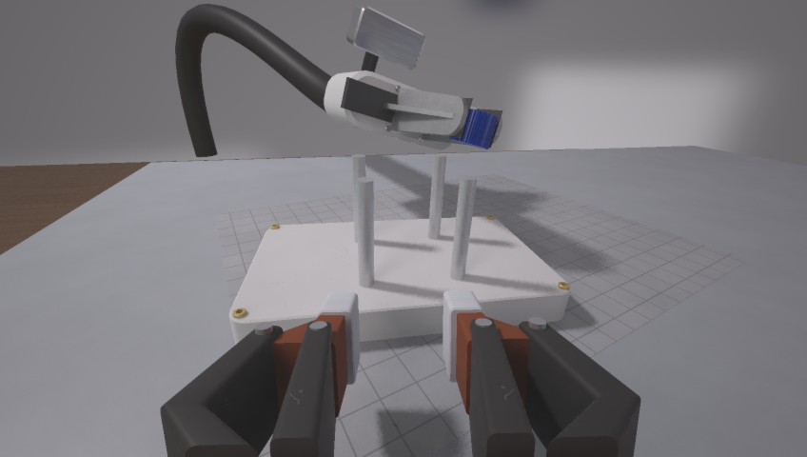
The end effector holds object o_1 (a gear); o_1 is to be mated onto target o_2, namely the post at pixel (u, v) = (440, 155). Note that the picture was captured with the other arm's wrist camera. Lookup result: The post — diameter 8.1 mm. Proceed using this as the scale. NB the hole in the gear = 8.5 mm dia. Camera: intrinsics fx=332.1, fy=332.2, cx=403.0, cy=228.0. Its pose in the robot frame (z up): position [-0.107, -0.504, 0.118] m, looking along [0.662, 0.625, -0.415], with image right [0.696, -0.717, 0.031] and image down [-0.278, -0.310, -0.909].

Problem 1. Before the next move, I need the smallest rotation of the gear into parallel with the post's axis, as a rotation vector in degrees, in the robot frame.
[-3, -16, 0]
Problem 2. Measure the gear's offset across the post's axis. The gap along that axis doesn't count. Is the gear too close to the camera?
No.
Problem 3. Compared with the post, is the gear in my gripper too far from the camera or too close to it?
It's too far from the camera.
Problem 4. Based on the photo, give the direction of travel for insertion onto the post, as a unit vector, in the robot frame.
[0.00, 0.00, -1.00]
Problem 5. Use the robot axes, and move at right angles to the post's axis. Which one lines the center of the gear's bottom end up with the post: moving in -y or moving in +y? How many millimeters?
+y, 4.2 mm
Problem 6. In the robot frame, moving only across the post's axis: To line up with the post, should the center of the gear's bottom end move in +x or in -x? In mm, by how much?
-x, 23.8 mm
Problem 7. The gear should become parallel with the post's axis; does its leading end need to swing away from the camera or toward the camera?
Away
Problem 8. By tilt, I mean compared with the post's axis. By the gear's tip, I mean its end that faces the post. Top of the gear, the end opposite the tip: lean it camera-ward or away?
Camera-ward
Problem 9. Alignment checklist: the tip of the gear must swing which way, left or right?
right
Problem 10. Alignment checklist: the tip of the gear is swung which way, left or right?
left
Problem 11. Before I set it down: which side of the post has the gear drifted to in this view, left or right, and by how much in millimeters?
Right, 17.2 millimeters
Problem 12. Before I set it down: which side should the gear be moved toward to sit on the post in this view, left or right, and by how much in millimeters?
Left, 17.2 millimeters
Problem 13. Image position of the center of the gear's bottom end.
[468, 144]
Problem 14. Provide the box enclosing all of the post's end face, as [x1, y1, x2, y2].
[433, 153, 446, 156]
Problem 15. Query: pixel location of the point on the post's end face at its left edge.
[433, 154]
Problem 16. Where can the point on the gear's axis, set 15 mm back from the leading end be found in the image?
[475, 120]
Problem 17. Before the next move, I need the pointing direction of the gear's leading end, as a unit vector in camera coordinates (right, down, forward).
[-0.26, 0.93, 0.25]
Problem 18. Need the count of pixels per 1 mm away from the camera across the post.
0.3
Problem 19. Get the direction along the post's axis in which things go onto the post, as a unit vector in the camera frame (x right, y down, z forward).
[-0.03, 0.91, 0.41]
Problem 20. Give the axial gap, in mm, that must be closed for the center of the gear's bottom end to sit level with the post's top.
4.7 mm
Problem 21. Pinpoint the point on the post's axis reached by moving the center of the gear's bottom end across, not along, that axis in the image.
[440, 147]
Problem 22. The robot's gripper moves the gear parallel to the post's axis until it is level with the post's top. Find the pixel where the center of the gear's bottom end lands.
[467, 151]
